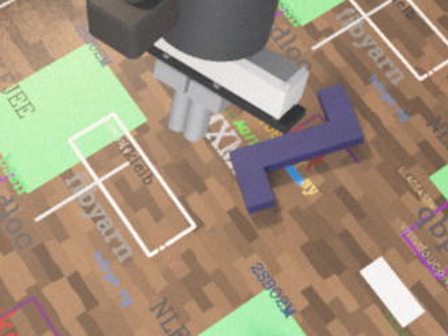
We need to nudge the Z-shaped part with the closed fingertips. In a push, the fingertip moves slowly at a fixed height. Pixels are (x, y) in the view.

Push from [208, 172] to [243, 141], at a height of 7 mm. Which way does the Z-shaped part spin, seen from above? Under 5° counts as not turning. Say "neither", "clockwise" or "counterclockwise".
clockwise
